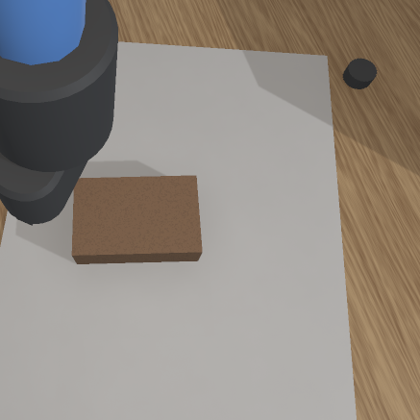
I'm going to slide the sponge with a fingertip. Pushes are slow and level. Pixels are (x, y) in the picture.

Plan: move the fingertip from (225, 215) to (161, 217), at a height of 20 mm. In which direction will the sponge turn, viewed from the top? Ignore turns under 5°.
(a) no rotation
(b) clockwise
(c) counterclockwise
a
